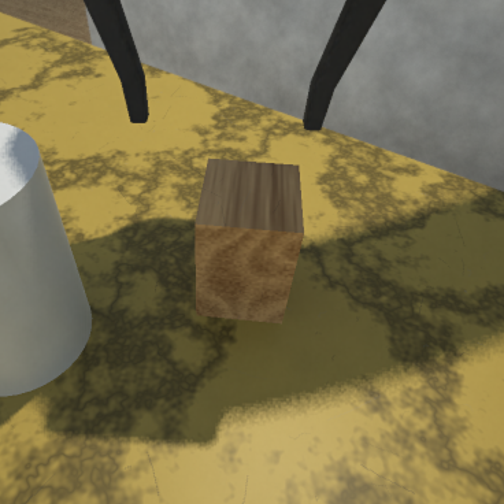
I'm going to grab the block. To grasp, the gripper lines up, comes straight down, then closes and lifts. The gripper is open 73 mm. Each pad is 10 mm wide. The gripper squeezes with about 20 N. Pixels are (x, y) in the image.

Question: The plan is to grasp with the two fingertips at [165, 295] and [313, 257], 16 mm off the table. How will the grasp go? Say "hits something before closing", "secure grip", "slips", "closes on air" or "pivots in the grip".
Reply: secure grip
